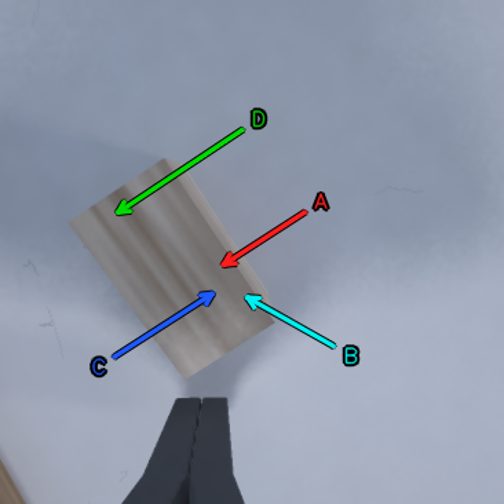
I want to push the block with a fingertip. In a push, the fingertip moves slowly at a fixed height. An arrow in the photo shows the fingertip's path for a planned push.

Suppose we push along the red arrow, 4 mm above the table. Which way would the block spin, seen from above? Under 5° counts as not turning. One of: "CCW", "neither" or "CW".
CW
